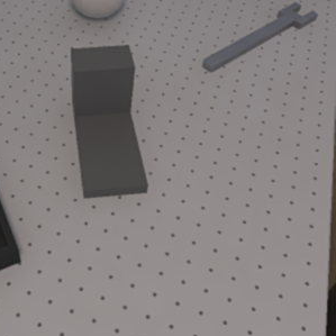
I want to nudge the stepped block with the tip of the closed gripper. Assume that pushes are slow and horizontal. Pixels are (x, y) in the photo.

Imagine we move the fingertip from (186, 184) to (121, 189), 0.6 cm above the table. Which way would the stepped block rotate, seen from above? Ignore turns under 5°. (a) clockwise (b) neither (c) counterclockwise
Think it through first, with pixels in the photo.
In the photo, it goes mostly left.
The center of mass is at (103, 105). Projected to the push's height, it's at (102, 120).
The push's line passes below the center of mass.
Pushing left, below the center of mass, turns it clockwise.
Answer: a
